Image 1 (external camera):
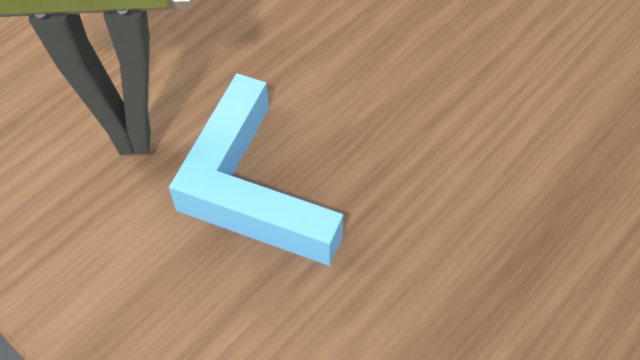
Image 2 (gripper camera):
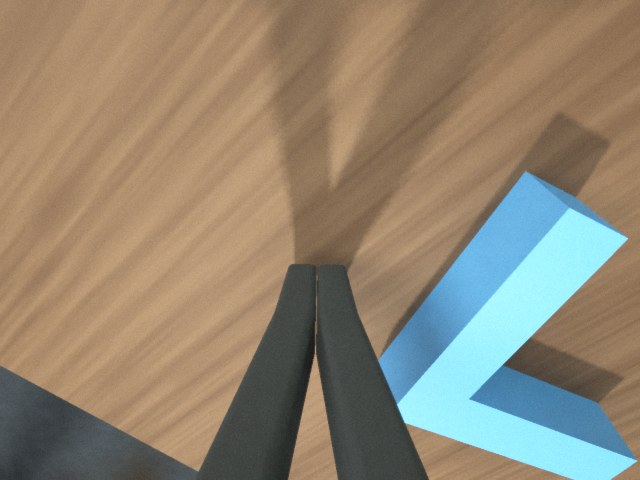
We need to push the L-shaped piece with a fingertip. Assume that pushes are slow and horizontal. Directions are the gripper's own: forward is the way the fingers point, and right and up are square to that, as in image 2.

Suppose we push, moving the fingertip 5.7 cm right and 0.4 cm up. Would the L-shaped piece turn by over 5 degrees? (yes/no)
yes

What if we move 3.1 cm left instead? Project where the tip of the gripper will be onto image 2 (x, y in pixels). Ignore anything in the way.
(208, 286)
